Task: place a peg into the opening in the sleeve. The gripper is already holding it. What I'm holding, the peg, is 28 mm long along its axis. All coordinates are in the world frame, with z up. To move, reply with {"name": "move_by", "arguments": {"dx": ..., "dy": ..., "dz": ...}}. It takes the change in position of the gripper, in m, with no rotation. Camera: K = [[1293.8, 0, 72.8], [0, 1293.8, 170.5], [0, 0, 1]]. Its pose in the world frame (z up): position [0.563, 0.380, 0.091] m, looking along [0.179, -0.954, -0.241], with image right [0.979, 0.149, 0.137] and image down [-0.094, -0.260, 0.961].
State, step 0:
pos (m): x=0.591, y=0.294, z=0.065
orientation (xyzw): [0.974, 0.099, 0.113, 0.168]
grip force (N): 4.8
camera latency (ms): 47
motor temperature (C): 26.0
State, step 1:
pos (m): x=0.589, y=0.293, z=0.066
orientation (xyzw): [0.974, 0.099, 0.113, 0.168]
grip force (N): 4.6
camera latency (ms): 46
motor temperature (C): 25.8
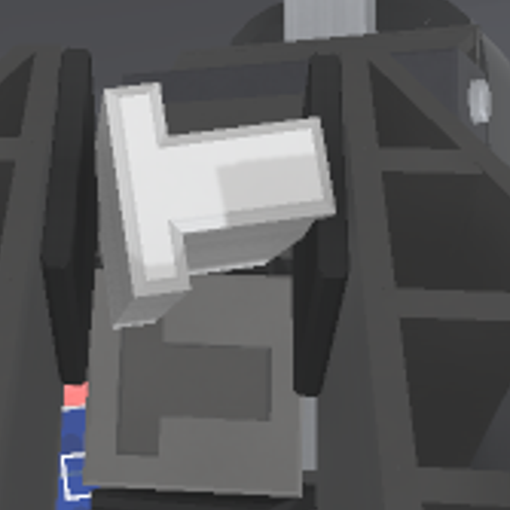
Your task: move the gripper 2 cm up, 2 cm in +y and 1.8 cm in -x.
{"name": "move_by", "arguments": {"dx": -0.018, "dy": 0.020, "dz": 0.020}}
